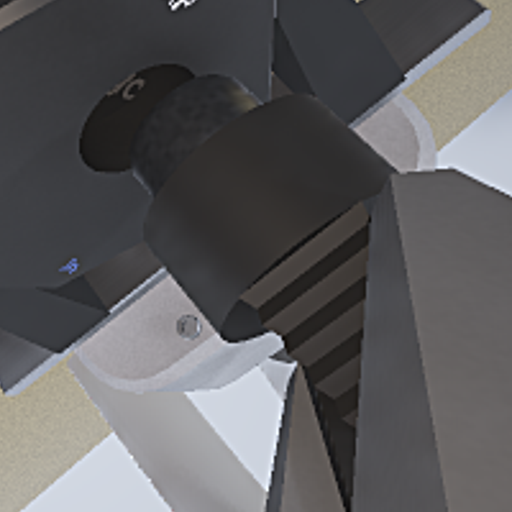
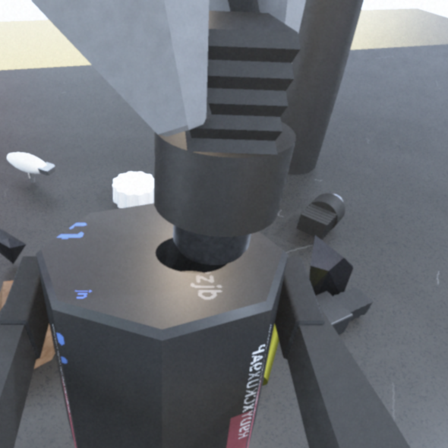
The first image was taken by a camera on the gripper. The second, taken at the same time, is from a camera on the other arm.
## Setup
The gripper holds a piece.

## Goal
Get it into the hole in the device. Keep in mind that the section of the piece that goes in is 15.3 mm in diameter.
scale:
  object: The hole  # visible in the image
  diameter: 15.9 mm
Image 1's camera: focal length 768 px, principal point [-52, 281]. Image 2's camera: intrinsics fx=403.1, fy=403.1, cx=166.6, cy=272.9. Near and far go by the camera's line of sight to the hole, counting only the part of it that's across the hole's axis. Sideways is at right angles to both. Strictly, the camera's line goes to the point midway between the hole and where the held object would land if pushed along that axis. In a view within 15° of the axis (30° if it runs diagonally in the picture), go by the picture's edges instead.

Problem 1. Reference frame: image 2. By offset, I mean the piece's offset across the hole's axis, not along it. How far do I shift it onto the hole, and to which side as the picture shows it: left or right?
3.4 mm to the left

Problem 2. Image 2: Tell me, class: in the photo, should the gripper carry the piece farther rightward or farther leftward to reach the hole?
It should carry it farther leftward.

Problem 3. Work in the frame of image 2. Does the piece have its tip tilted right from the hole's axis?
no

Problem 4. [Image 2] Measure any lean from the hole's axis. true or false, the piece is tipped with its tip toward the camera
false

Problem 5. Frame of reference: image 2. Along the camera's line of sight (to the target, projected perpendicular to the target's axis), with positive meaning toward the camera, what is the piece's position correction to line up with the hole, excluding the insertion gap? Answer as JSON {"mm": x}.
{"mm": -1.2}
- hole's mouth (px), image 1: [139, 121]
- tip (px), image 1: [179, 123]
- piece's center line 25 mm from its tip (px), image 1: [329, 283]
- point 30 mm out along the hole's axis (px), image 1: [298, 314]
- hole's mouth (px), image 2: [193, 252]
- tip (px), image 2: [210, 244]
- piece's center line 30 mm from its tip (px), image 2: [230, 86]
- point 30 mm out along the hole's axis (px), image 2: [201, 99]
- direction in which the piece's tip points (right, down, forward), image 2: [-0.04, 0.77, 0.63]
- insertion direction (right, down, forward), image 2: [-0.01, 0.84, 0.54]
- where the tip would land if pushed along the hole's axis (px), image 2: [209, 256]
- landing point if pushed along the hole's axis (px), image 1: [166, 108]

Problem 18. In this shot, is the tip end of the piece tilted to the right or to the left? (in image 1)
It's tilted to the left.

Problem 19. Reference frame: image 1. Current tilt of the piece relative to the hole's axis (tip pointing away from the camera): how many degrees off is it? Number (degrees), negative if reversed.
-6

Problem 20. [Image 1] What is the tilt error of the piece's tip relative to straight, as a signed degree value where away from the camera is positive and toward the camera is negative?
-6°
